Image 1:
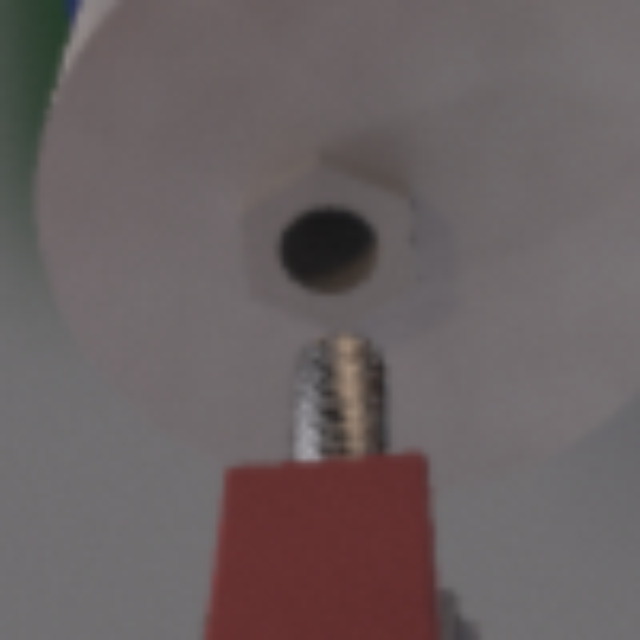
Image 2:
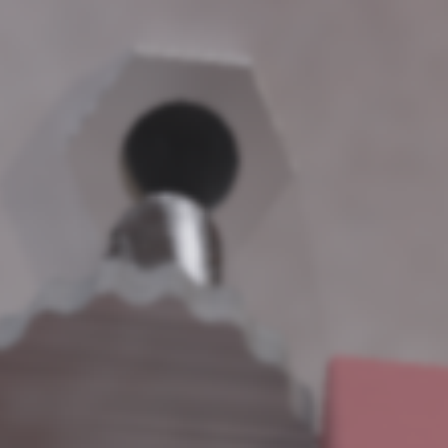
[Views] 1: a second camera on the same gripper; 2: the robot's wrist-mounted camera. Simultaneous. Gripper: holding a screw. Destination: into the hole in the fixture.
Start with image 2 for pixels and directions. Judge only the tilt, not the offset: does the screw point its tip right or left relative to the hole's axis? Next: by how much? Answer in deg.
0°
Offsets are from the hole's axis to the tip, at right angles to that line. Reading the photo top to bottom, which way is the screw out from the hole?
Toward the bottom
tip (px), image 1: (340, 372)
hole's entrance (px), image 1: (329, 250)
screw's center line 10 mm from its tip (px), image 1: (339, 443)
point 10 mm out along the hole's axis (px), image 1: (328, 308)
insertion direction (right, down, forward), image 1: [0.01, -0.50, 0.86]
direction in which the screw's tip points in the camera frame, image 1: [0.01, -0.50, 0.87]
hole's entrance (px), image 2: (179, 162)
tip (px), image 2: (164, 253)
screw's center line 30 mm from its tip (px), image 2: (136, 417)
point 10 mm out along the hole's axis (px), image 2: (172, 196)
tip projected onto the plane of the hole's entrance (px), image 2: (178, 177)
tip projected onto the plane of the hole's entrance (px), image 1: (341, 248)
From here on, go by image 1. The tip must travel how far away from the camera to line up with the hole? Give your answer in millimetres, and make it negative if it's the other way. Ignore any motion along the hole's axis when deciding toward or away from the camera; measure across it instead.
0
